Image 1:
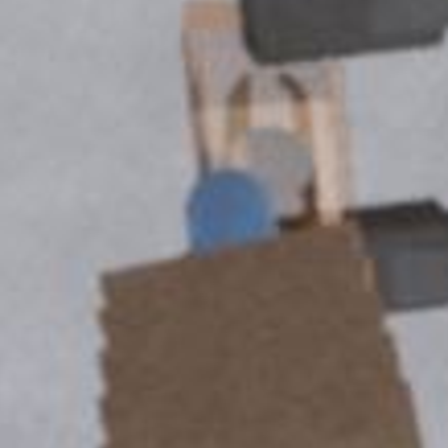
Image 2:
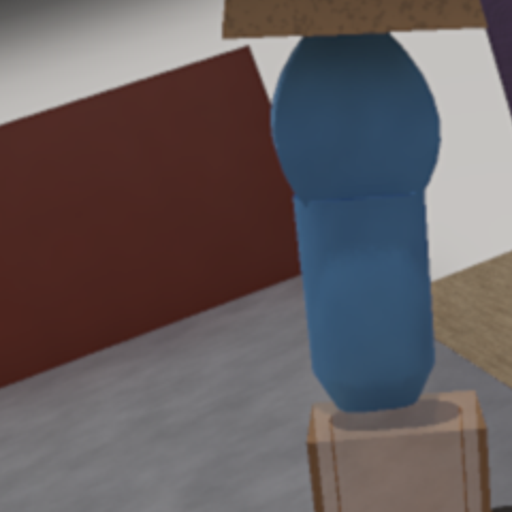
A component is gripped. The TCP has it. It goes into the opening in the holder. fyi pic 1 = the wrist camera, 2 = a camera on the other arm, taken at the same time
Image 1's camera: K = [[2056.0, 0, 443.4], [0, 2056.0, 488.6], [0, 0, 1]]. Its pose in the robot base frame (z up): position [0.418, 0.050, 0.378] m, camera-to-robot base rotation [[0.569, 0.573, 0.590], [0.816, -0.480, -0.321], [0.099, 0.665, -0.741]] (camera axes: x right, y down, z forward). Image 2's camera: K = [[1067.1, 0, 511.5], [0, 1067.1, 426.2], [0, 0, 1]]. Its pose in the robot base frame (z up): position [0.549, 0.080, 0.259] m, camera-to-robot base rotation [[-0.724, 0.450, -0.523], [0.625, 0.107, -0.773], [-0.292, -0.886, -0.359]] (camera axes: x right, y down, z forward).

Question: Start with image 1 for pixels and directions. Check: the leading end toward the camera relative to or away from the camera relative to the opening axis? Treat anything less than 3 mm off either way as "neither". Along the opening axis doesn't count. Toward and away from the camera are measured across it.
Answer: neither

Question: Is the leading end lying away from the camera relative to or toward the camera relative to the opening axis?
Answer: Away

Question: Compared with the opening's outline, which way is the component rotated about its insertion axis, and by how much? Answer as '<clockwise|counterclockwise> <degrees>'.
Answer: counterclockwise 6.6

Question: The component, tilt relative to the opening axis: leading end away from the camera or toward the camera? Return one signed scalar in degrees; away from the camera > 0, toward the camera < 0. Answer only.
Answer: 0.6

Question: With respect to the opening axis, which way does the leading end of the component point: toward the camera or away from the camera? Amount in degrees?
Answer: Away, 0.6 degrees

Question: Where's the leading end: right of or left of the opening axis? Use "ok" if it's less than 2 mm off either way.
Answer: Left

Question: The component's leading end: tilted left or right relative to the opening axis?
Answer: Left

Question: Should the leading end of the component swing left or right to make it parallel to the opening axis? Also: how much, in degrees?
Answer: Right, 3.5 degrees
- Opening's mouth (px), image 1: (272, 198)
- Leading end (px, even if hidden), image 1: (232, 221)
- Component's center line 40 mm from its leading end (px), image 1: (262, 404)
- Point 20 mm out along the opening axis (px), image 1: (275, 280)
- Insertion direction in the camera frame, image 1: [-0.09, -0.45, 0.89]
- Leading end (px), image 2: (377, 401)
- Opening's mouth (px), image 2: (395, 415)
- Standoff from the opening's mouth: 0 mm
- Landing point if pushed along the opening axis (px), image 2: (377, 404)
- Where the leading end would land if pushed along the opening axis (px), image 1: (232, 220)

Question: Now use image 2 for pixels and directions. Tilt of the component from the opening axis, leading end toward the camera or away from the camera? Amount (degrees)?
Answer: Away, 3.5 degrees

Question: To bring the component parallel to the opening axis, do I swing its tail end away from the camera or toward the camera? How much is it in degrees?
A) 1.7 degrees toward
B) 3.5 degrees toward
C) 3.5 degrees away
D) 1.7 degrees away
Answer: C
